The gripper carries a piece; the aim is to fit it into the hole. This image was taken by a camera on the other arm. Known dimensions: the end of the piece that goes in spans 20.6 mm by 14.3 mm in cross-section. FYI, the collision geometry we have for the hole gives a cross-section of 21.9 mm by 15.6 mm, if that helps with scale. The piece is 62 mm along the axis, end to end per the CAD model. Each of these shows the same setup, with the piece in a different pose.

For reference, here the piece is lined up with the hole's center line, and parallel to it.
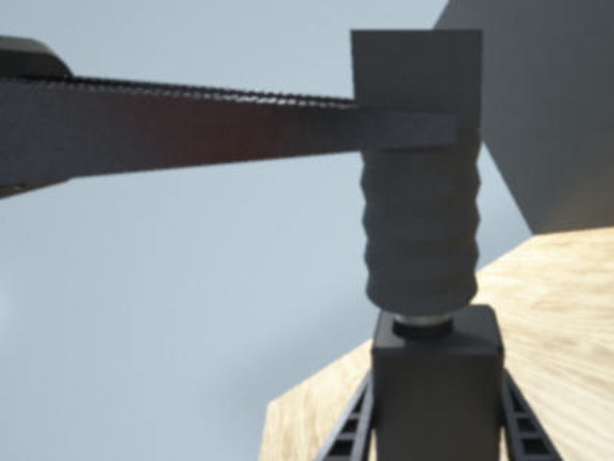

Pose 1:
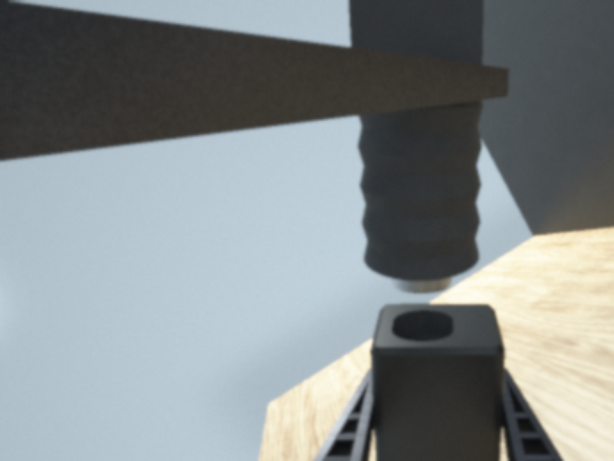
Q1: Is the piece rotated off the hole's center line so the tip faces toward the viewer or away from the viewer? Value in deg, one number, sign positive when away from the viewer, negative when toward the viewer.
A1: 0

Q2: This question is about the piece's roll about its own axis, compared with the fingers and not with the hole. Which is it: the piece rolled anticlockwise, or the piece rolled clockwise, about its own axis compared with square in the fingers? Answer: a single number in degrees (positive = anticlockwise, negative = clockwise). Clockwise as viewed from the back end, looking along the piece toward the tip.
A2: -31

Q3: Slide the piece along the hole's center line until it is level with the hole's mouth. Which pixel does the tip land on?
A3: x=422, y=324

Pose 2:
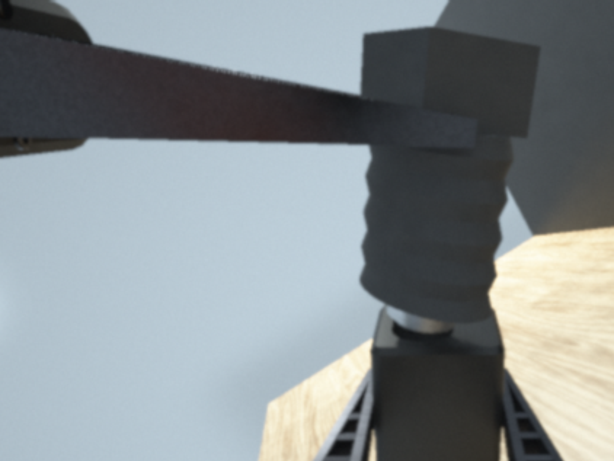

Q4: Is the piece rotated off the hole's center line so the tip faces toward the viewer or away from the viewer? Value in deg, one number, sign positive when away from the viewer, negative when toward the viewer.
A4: -2

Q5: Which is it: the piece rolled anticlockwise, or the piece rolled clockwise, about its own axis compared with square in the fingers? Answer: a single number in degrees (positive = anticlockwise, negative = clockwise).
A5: 30

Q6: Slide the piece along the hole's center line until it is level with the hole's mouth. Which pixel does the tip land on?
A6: x=420, y=330

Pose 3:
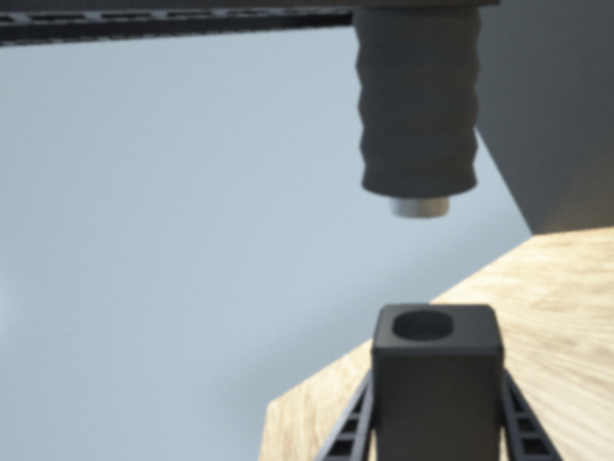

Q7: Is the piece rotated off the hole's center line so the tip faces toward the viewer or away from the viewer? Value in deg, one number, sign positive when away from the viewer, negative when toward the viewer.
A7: 1

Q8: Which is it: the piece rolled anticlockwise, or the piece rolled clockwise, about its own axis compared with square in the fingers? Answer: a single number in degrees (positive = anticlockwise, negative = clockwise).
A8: -26

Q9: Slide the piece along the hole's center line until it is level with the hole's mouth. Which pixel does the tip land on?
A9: x=421, y=315

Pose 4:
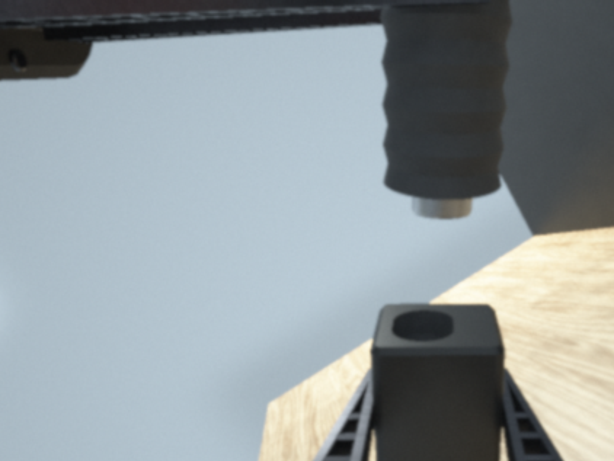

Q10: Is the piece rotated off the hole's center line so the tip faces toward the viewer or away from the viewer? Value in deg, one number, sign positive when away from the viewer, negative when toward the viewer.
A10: 2

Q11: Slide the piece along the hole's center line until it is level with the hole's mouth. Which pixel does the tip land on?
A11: x=441, y=318

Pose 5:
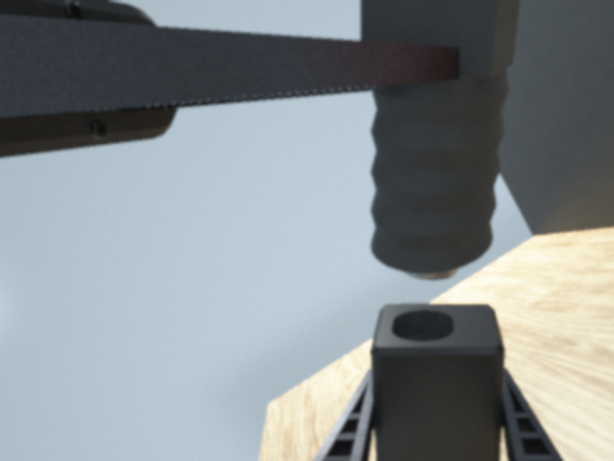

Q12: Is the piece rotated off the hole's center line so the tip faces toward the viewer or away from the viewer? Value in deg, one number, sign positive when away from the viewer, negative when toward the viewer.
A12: 7

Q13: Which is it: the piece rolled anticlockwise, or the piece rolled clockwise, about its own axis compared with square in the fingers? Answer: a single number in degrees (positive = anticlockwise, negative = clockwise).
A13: 0

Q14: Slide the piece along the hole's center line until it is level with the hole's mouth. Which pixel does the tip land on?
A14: x=432, y=323

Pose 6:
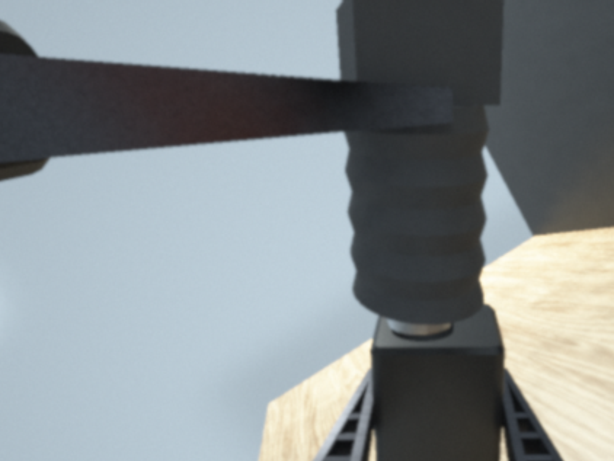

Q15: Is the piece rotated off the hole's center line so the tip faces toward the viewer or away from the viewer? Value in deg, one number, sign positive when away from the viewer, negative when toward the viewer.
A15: 0

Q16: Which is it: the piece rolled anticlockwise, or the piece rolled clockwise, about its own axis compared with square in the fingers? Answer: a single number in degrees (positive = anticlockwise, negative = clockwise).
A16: 14

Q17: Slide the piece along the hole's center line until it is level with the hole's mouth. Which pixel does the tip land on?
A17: x=417, y=351

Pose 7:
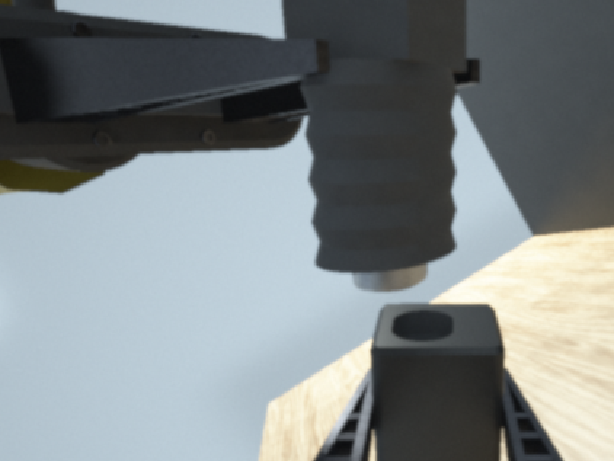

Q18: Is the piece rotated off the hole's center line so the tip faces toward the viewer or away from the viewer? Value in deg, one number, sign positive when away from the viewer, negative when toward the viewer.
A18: -3

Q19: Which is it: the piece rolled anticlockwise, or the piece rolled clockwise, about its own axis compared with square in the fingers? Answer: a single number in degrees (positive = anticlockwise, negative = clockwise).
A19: 20

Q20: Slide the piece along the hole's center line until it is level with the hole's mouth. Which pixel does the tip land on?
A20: x=393, y=340
